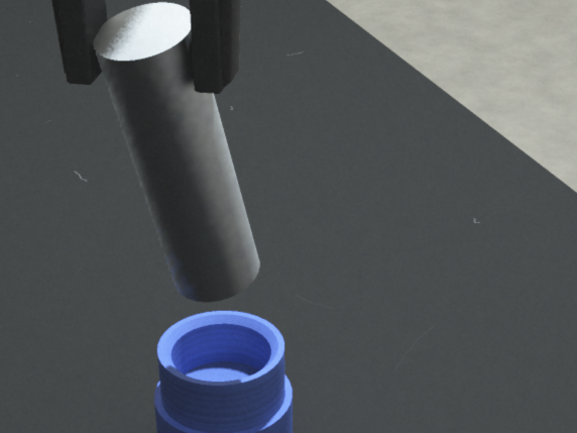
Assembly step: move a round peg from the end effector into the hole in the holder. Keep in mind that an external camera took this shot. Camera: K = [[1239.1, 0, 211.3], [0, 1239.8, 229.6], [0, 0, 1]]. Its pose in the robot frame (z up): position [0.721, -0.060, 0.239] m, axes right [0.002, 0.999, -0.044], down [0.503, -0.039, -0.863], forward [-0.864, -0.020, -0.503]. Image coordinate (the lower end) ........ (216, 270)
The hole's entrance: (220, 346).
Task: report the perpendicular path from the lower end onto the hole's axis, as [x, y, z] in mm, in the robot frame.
[-8.1, 0.1, 0.0]

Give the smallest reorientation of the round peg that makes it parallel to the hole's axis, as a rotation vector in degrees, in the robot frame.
[-11, -10, 0]

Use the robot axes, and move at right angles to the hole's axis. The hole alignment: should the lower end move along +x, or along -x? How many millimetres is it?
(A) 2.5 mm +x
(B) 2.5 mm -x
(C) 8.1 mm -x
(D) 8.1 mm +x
C

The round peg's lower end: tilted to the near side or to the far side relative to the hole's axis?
far side

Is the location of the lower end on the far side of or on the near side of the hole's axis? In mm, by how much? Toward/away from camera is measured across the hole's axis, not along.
8.1 mm to the near side

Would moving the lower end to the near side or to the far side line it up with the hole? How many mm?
8.1 mm to the far side

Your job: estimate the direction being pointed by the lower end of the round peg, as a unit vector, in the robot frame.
[-0.17, 0.18, -0.97]
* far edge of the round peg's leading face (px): (213, 242)
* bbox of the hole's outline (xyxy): [170, 318, 270, 376]
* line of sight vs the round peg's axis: 49°
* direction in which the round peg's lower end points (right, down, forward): [0.22, 0.74, 0.63]
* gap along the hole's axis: 30.4 mm
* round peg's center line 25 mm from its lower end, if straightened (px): (212, 187)
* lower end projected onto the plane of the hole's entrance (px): (220, 363)
